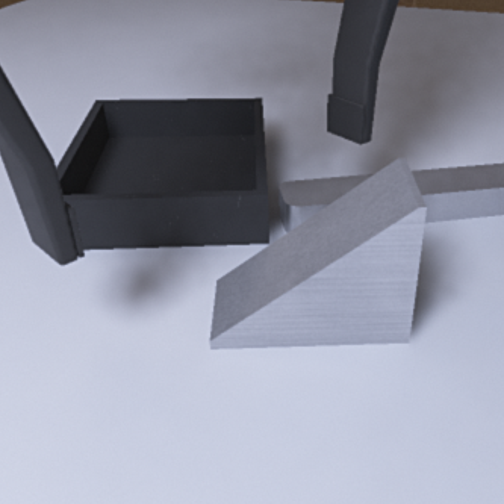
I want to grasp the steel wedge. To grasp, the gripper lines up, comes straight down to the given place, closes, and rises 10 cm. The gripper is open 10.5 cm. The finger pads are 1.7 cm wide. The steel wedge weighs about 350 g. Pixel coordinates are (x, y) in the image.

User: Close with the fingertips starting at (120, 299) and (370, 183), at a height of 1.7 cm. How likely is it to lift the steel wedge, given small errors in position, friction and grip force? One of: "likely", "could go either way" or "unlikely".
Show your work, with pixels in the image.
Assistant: Way in: clear.
The fingers overlap it by 0.1 cm from their tips.
They meet a corner or a slope.
That's too steep for friction to hold.
Answer: unlikely
